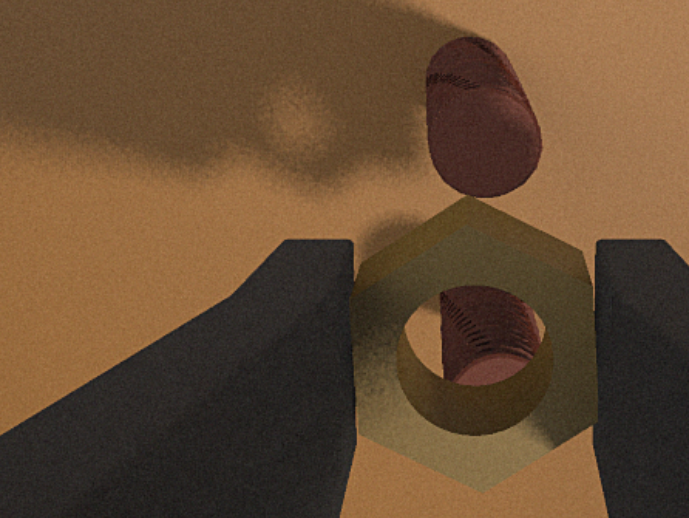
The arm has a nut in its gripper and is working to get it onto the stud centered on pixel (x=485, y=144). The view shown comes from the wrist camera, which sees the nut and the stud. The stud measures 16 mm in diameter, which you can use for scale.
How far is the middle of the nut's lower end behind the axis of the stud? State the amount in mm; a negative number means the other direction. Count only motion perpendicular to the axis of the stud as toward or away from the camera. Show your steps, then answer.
Leading end at (475, 317), stud at (485, 144)
Gap along the axis ≈ 26.2 mm
Pushed straight on, it lands at (465, 247)
Its miss has a component of 97.5 px away from the viewer
Scale that way ≈ 7.06 px/mm
Offset = 97.5 / 7.06 = 13.8 mm
Answer: 13.8
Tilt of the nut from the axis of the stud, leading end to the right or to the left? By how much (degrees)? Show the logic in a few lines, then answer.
Leading end at (475, 317)
10 mm back along its center line: (474, 348)
If it were straight, that would be at (479, 351)
The difference has a component of 4.2 px to the left
At about 9.23 px/mm, that's 4.2 / 9.23 = 0.5 mm
Its rear end leans asin(0.5 / 10) = 3° that way, so its leading end points to the right
Answer: 3 deg right
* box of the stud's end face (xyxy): [432, 92, 538, 195]
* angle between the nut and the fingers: 0 deg
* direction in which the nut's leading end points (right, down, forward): [0.00, -0.14, 0.99]
